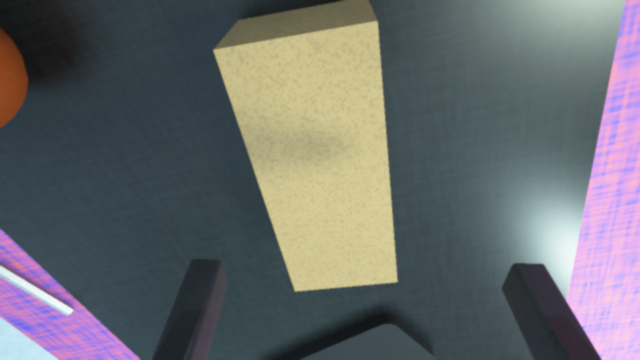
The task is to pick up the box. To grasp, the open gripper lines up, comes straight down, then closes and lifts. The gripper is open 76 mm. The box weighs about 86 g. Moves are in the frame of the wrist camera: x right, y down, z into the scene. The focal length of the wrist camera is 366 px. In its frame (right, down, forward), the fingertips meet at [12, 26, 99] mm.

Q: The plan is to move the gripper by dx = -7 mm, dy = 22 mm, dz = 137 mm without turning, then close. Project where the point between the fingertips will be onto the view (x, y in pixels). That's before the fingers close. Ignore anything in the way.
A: [327, 253]

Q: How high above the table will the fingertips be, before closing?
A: 11 mm

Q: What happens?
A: It slips out as the fingers close.
